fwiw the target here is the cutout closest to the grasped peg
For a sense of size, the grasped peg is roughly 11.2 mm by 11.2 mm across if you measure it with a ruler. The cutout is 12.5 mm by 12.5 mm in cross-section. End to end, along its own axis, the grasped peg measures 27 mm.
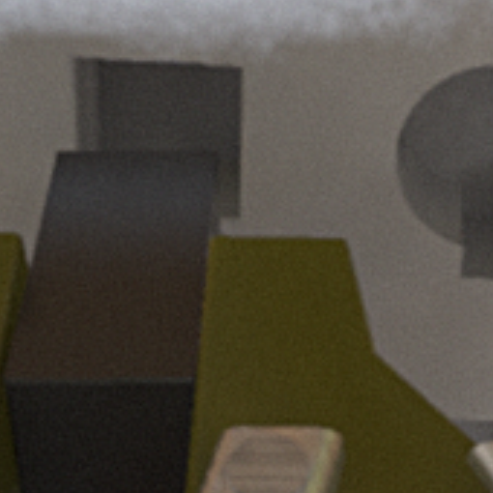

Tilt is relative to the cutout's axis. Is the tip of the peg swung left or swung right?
It's swung left.
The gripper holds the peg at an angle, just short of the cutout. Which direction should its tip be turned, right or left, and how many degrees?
Right, 4 degrees
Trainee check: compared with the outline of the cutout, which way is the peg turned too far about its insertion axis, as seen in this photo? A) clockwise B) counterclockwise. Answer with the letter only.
B
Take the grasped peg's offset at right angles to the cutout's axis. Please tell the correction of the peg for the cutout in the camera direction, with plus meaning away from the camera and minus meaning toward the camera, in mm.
-2.4 mm
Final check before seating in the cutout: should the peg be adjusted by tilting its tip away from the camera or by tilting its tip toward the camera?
It should be adjusted by tilting its tip 5° away from the camera.
